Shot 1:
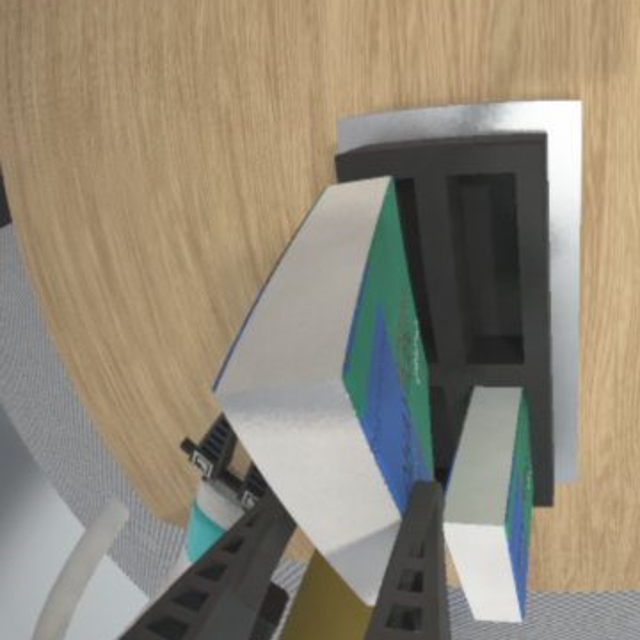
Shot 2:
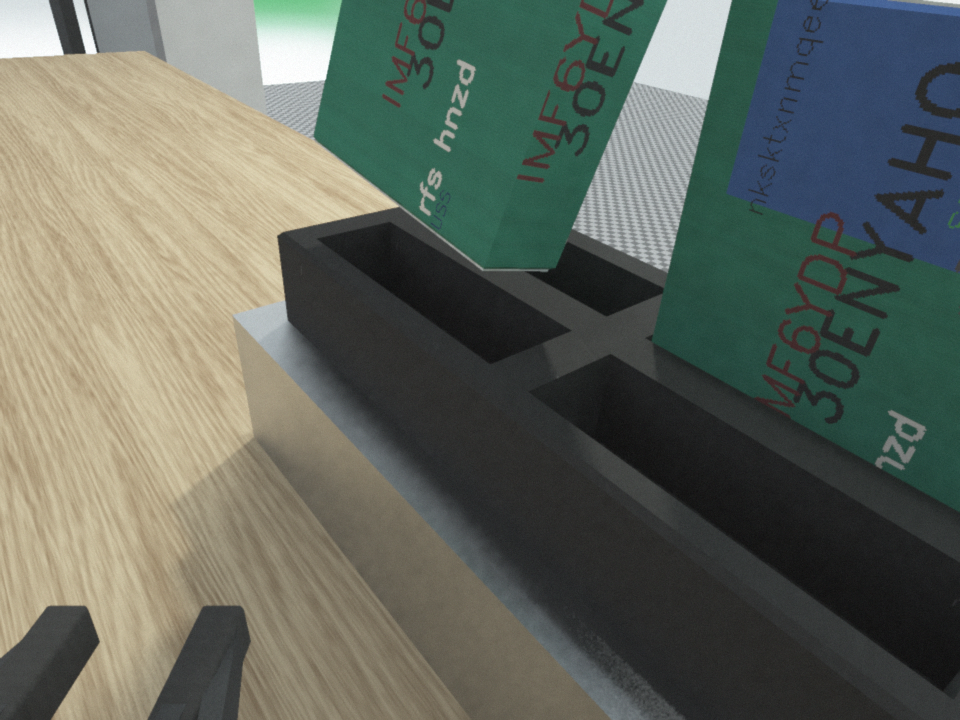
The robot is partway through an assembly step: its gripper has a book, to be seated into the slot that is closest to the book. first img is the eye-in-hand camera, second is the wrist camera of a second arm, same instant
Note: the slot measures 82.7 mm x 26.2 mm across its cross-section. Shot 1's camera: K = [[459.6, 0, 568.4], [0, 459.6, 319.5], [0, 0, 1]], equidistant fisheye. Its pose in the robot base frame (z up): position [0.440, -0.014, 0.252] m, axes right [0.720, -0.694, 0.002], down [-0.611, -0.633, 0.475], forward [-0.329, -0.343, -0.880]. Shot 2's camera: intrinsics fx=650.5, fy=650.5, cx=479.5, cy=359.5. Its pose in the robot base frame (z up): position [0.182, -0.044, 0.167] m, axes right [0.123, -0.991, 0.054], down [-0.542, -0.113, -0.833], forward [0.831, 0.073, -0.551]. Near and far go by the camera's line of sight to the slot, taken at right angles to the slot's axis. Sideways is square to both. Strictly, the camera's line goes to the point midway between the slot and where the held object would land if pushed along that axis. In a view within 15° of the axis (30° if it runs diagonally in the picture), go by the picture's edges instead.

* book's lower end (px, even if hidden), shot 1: (378, 285)
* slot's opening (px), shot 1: (395, 278)
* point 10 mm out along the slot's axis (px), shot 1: (387, 289)
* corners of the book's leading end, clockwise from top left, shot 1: (328, 187), (390, 177), (424, 364), (374, 371)
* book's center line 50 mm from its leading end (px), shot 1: (366, 373)
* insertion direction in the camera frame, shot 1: [0.00, -0.48, 0.88]
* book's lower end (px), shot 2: (422, 201)
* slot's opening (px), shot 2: (430, 279)
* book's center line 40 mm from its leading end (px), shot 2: (470, 42)
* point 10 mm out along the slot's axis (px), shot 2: (431, 245)
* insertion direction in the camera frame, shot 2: [-0.05, 0.83, 0.55]
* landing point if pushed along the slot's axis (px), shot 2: (421, 270)
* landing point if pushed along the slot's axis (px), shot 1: (396, 265)
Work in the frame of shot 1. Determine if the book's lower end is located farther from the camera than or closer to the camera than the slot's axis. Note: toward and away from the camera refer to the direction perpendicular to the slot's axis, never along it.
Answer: closer
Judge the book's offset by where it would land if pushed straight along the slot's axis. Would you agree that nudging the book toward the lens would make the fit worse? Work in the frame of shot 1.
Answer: Yes
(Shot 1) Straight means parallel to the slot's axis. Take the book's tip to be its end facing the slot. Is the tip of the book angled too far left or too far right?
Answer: Too far left
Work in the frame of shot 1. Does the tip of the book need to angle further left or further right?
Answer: Further right
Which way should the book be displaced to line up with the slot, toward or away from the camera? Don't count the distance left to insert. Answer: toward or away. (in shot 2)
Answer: toward
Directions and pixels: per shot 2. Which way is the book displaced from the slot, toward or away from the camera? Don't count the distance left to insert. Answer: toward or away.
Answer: away
